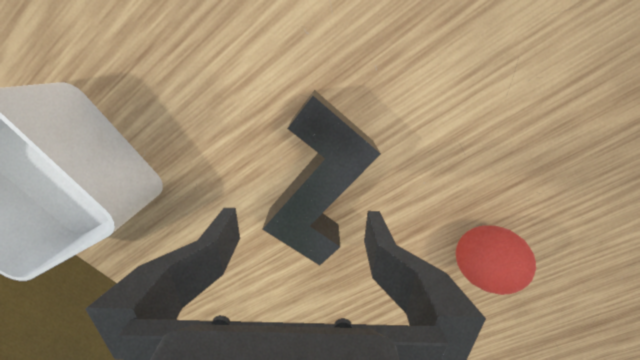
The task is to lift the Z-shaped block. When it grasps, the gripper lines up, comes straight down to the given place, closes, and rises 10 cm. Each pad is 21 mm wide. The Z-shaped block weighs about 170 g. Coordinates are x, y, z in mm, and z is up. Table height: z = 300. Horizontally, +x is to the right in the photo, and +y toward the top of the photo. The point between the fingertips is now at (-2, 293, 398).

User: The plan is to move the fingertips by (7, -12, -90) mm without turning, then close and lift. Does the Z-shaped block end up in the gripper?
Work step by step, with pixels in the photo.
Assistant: Open fingertips: (278, 175) and (356, 176)
Their height above the table: 8 mm
Way in: clear.
The fingers overlap it by 27 mm from their tips.
Width at the pads: 51 mm
Once gripped, the pads press on it head-on.
Weight: about 170 g
Center of mass: (317, 184), 6 mm horizontally from the middle of where it's gripped
The pads can hold that.
Answer: Yes.

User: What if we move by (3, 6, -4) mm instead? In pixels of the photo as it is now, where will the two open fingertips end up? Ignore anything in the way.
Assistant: (244, 211) and (370, 214)

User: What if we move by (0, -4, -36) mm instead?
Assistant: (255, 197) and (357, 200)

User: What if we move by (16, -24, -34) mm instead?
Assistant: (280, 223) and (378, 225)

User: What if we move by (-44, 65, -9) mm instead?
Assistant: (131, 98) and (279, 101)
